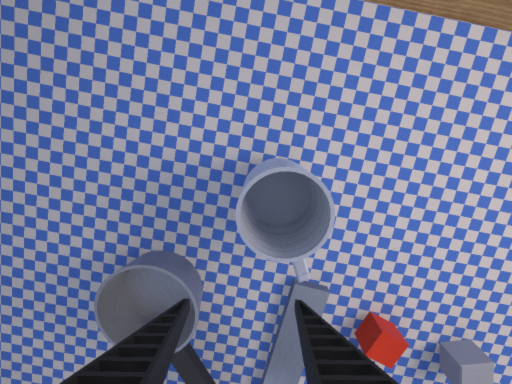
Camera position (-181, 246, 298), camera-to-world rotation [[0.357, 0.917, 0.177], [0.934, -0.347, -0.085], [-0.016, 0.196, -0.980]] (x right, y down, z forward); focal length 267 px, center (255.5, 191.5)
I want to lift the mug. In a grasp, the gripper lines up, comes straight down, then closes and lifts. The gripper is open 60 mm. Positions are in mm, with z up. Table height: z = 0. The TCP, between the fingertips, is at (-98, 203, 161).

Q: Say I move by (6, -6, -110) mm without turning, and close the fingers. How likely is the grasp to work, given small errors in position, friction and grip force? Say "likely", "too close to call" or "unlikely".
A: unlikely

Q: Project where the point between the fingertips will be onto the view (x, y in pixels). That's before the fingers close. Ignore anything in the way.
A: (246, 243)

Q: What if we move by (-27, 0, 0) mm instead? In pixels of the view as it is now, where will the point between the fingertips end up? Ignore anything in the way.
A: (224, 263)

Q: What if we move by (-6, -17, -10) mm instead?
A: (213, 294)
